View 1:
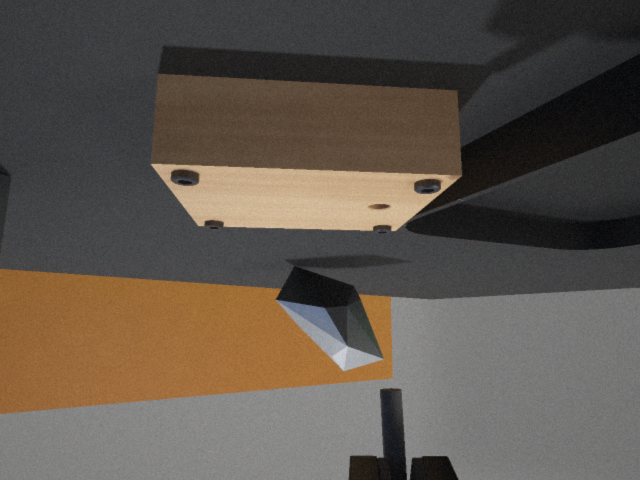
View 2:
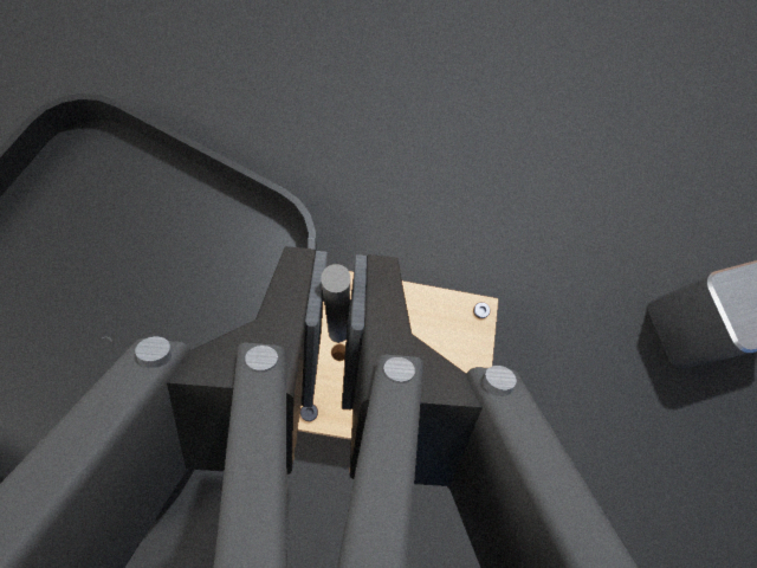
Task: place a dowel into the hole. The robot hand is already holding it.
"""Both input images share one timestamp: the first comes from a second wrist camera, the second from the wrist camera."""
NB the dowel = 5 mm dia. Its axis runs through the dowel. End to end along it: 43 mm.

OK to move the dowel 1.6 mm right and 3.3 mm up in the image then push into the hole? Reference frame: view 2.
Not yet. Swing the dowel's back end 2 degrees right, pivoting on its tip. Then make that move, and slide it straight in.
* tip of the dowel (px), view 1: (390, 389)
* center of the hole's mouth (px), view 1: (379, 207)
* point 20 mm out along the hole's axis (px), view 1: (380, 284)
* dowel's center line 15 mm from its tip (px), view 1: (394, 458)
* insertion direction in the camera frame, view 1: [0.01, -0.98, 0.19]
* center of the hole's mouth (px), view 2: (339, 352)
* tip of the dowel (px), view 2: (338, 332)
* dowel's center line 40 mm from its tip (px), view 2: (336, 283)
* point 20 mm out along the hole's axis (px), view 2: (341, 340)
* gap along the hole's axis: 44.9 mm
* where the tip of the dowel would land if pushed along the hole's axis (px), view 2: (334, 362)
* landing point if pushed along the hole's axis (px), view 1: (386, 203)
